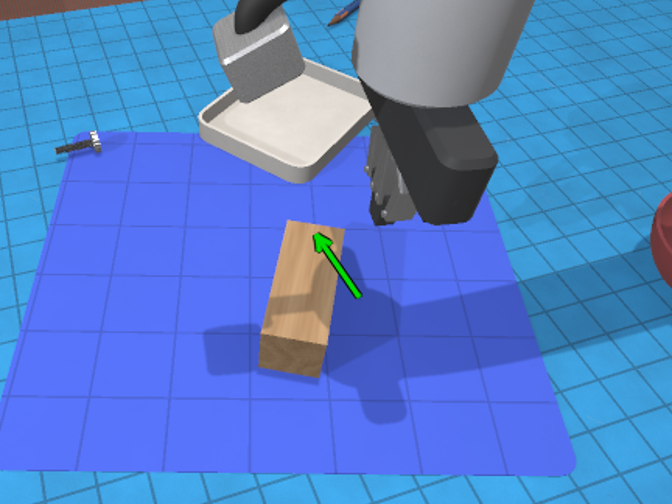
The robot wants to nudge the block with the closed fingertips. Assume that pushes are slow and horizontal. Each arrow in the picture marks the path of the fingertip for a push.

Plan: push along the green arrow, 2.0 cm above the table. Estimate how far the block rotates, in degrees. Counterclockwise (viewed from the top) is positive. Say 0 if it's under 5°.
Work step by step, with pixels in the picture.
The push goes from (358, 295) to (317, 236).
In the picture, it goes mostly up.
The center of mass is at (302, 296).
The push's line passes right of the center of mass.
Pushing up, right of the center of mass, turns it counterclockwise.
Answer: 20
